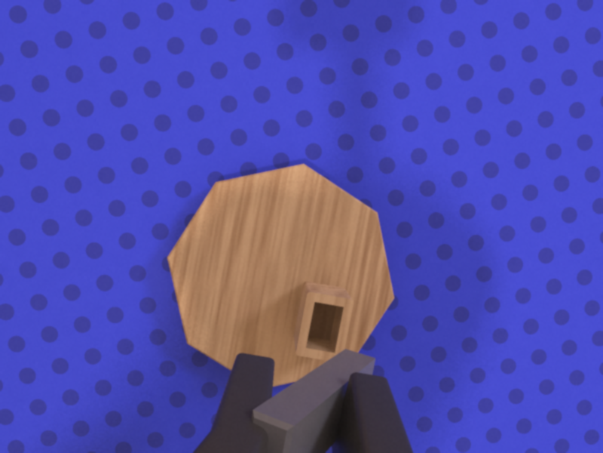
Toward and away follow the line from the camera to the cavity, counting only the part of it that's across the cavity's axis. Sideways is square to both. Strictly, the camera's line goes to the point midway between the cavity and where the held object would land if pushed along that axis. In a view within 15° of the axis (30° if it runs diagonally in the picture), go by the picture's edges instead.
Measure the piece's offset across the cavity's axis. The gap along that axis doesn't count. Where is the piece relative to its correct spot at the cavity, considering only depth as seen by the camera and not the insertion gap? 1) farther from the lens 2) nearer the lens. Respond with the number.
1
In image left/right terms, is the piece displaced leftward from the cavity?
No
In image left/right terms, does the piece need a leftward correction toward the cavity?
Yes
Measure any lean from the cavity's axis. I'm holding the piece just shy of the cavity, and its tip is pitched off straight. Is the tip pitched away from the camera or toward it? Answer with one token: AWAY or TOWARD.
AWAY
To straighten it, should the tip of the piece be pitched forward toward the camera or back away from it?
The tip should be pitched forward toward the camera.
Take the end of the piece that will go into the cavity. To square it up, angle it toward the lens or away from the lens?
Toward the lens
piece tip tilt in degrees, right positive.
24
